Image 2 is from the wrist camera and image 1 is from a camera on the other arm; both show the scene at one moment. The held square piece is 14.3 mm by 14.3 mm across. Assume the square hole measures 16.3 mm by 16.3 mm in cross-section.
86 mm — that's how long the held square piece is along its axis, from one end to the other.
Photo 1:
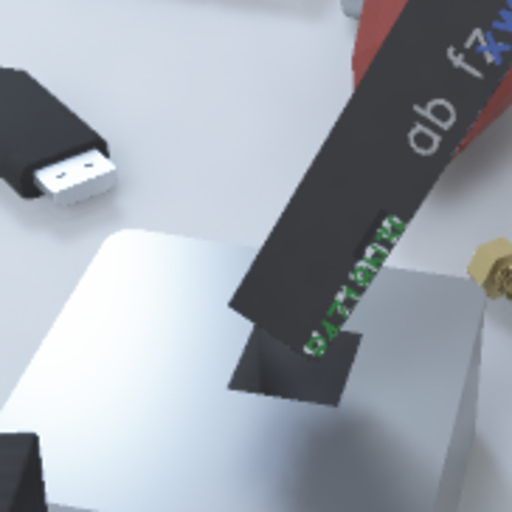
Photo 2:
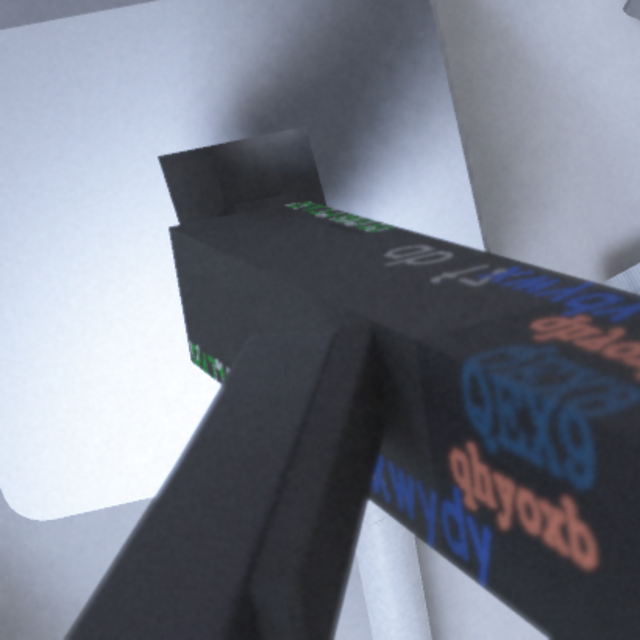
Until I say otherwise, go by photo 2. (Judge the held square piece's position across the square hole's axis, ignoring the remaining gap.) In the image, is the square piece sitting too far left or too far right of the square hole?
Right
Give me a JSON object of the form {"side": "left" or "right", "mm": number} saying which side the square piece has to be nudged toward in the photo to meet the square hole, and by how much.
{"side": "left", "mm": 1.6}
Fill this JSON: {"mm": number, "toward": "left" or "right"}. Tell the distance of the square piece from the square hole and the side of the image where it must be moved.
{"mm": 1.6, "toward": "left"}
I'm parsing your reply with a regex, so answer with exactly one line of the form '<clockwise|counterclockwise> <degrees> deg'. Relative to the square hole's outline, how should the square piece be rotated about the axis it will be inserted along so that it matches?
counterclockwise 8 deg
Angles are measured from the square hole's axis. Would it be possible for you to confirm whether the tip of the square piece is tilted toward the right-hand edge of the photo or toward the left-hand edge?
It is tilted toward the left-hand edge.
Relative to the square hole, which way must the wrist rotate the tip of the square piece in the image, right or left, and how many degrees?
Right, 18 degrees
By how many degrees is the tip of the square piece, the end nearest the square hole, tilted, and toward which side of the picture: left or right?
18° to the left
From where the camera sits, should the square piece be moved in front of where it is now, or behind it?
in front
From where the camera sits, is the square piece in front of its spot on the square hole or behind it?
behind
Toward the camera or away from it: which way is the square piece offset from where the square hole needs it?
Away
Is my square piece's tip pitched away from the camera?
Yes.
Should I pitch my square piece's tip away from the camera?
No.
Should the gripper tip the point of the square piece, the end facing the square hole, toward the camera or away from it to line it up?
Toward the camera
